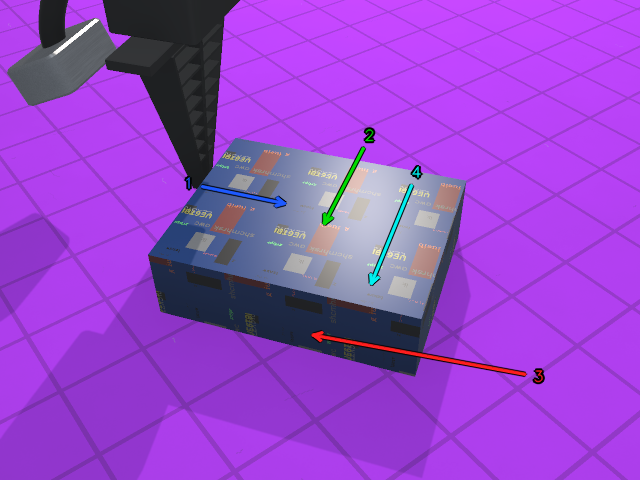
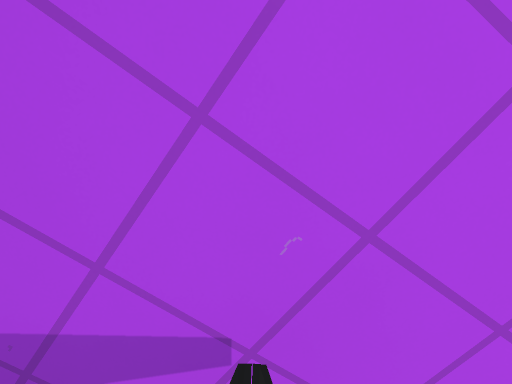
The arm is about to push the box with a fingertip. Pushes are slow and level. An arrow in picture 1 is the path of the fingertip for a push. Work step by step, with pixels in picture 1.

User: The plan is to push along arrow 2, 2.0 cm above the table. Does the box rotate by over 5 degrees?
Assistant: Center of mass: (316, 245)
Path: (363, 148) to (324, 223)
Looking along the push, its line passes 0.1 cm right of the center of mass.
That leaves almost no lever to turn it.
Answer: No.
